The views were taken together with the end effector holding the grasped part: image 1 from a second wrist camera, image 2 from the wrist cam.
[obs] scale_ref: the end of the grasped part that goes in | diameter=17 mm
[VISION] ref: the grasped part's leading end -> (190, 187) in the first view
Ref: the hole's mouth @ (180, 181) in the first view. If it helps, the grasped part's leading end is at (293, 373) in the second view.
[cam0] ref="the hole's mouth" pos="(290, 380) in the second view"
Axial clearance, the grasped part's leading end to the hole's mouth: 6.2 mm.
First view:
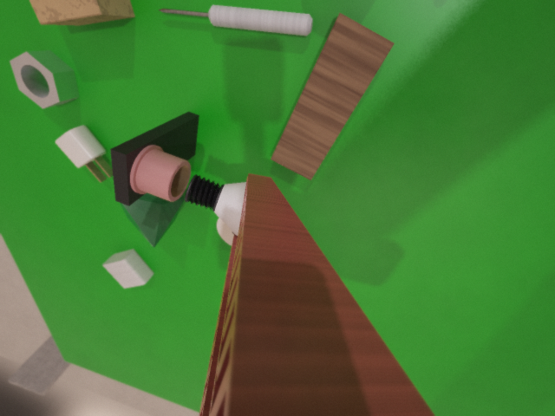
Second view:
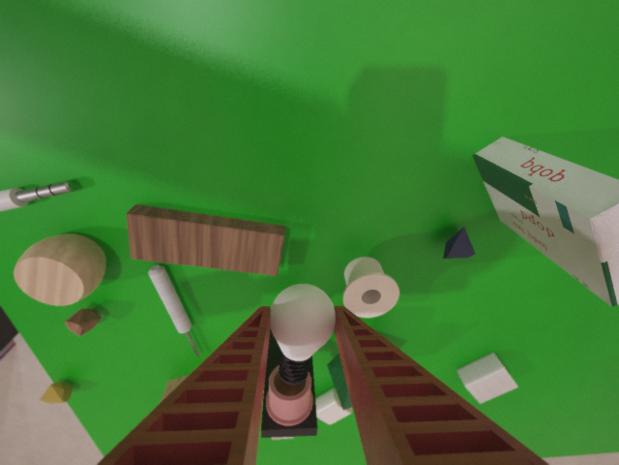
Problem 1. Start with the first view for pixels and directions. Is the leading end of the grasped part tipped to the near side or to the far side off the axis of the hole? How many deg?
11° to the near side
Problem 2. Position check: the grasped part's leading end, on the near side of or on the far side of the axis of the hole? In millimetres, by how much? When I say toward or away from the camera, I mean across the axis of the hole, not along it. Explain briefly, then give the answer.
The first view: leading end at (190, 187), hole at (180, 181)
The second view: leading end at (293, 373), hole at (290, 380)
Let g be the gap along the axis, d the offset away from the first view's camera, and s the offset downward in the first view
s ≈ 1.3 mm
In the first view it looks 6.0 mm out along the axis: 0.92 g + 0.38 d = 6.0
In the second view it looks 1.6 mm across the axis (right is positive): 0.6 d + 0.8 s = 1.6
Solving: g = 6.1 mm, d = 0.9 mm
Final answer: 0.9 mm to the far side
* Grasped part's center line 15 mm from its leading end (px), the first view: (216, 197)
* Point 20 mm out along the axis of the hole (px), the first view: (213, 194)
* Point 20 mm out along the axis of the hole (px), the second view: (290, 357)
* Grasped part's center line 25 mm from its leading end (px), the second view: (299, 337)
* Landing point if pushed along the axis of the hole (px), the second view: (292, 380)
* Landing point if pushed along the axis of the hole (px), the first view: (180, 183)
